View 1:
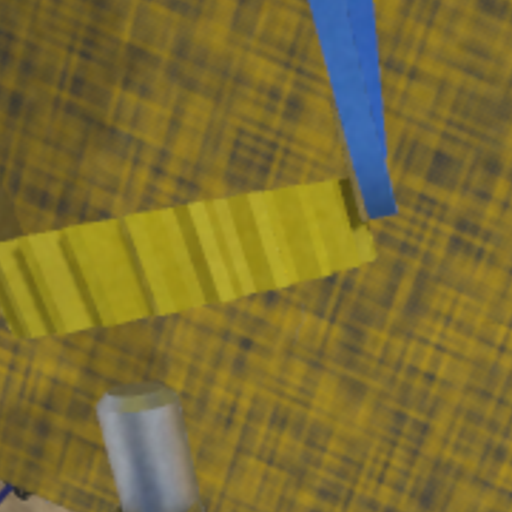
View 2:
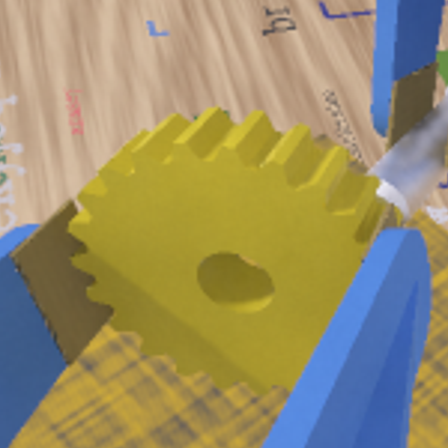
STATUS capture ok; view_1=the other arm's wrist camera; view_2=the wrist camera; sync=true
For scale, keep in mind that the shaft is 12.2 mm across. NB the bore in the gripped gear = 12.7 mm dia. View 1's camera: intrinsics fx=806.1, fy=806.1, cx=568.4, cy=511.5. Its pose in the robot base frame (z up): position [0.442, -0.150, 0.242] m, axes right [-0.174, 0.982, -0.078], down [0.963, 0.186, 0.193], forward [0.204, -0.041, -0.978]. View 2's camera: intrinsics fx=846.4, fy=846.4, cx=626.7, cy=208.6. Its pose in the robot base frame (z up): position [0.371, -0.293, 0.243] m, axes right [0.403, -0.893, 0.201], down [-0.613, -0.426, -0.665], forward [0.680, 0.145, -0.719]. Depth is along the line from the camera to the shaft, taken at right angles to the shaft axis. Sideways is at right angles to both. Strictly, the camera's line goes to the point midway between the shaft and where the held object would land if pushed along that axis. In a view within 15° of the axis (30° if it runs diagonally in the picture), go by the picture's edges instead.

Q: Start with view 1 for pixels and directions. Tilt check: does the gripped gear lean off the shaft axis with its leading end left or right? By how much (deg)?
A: right, 8°
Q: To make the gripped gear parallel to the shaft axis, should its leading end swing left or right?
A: left
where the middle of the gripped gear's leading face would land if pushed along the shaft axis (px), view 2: (307, 200)
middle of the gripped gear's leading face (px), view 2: (263, 241)
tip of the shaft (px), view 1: (135, 389)
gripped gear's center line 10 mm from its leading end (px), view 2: (240, 276)
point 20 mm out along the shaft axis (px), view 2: (320, 269)
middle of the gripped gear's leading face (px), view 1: (206, 292)
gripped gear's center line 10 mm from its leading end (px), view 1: (183, 225)
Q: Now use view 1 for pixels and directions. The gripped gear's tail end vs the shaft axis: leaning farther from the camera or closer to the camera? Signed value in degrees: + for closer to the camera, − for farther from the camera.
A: -6
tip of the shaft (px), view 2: (373, 211)
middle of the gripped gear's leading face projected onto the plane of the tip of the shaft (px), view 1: (224, 386)
